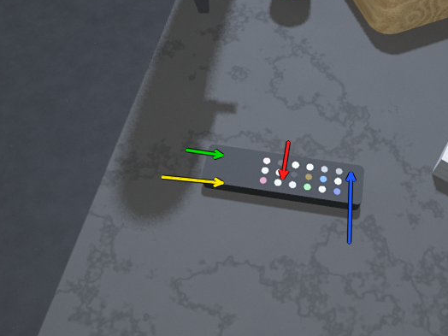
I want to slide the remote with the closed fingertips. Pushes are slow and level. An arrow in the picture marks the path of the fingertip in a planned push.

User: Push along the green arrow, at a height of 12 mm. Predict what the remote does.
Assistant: It slides along with almost no turn.
